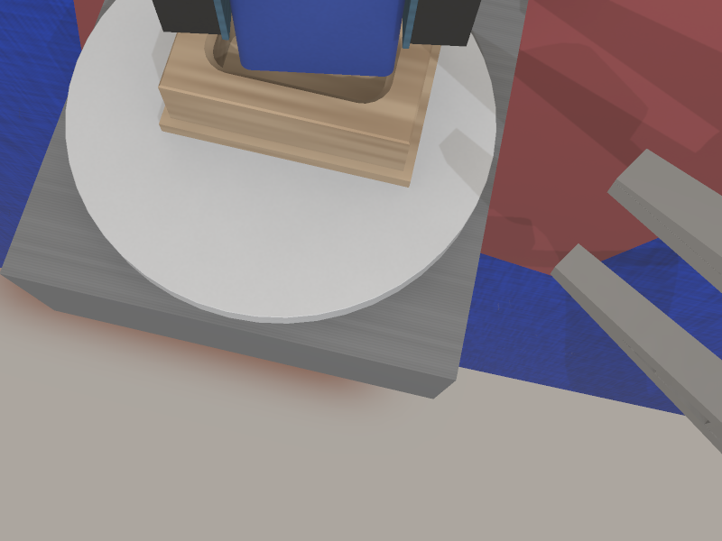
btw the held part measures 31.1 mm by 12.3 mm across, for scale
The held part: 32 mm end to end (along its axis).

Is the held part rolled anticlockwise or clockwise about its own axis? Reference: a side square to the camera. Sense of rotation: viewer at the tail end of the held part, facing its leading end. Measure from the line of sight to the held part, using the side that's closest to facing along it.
Clockwise
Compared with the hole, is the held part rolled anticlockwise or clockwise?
Anticlockwise
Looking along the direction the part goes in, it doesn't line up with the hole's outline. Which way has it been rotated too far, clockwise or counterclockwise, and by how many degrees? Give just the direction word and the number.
counterclockwise 11
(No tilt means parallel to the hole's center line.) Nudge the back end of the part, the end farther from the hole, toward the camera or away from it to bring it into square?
Toward the camera
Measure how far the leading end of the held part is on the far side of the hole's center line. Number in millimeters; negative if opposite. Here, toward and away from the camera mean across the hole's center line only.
-1
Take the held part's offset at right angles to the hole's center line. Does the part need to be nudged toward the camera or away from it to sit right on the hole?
Away from it
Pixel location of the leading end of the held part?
[318, 48]
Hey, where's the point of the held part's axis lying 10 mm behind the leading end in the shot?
[318, 17]
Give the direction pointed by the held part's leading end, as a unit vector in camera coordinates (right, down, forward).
[-0.05, 0.31, 0.95]
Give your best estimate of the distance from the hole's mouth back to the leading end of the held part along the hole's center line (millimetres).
0 mm
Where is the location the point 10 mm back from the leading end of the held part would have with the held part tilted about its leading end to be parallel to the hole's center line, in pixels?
[317, 18]
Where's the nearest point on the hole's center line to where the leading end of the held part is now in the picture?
[303, 44]
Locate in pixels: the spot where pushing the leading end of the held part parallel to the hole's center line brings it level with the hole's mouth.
[318, 49]
